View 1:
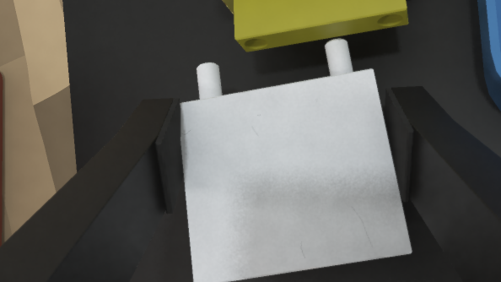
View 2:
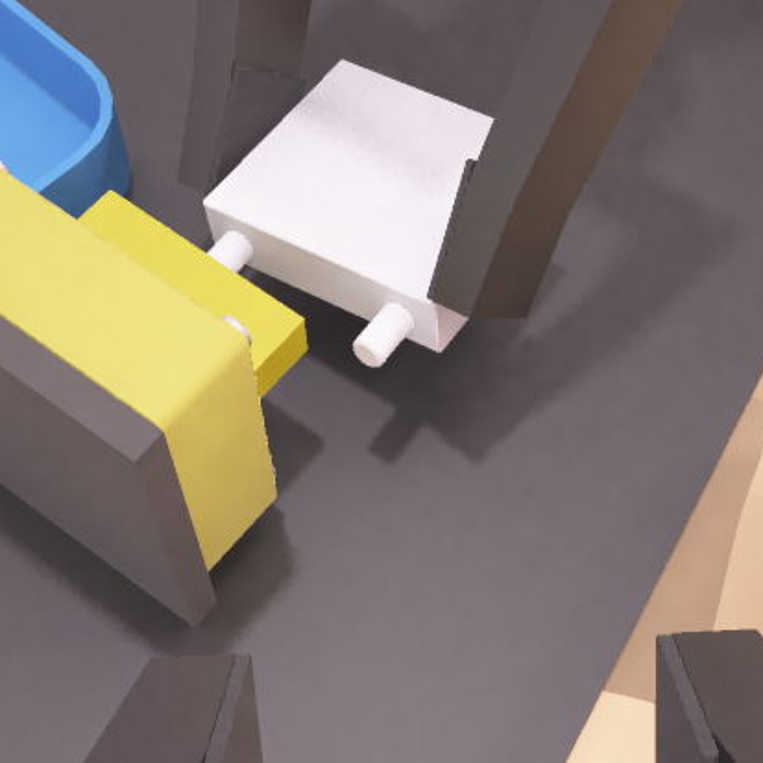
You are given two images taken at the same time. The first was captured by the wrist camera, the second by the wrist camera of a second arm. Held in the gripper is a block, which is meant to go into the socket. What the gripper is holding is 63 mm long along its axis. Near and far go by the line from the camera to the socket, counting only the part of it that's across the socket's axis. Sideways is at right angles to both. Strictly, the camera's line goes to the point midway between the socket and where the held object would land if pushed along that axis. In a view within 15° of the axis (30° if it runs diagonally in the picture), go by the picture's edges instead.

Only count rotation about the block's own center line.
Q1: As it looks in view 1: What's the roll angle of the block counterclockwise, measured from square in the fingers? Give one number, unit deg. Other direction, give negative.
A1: 6
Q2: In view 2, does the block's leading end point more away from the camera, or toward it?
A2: Toward
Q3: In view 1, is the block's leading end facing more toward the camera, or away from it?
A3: Away
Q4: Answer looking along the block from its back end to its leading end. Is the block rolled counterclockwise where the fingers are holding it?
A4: Yes
